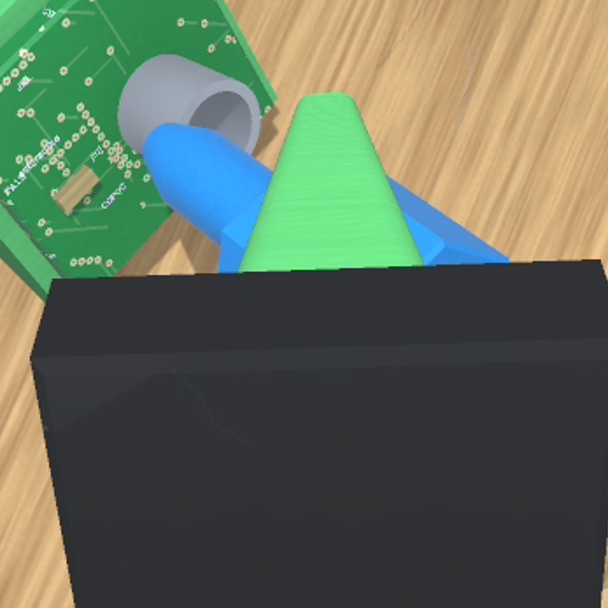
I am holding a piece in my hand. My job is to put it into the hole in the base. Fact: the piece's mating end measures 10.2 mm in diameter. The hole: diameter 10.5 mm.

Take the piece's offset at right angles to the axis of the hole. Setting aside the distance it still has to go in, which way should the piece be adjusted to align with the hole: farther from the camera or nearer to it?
Farther
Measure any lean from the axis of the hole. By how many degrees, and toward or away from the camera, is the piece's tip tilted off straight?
4 degrees, toward the camera.
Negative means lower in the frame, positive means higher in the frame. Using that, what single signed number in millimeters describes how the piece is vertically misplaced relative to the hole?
-4.2 mm
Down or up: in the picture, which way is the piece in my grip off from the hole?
down
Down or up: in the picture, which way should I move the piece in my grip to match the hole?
up
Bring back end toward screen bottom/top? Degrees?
Toward screen top, 8°
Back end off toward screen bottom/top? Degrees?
Toward screen bottom, 8°
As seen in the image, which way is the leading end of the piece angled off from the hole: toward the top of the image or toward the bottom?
top
